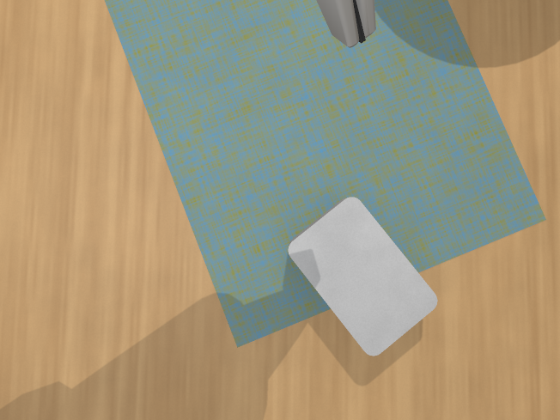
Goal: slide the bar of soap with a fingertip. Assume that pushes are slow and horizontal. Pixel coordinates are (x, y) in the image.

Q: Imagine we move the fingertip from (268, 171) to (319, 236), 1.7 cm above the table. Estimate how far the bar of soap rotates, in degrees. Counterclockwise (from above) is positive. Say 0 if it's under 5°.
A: 0
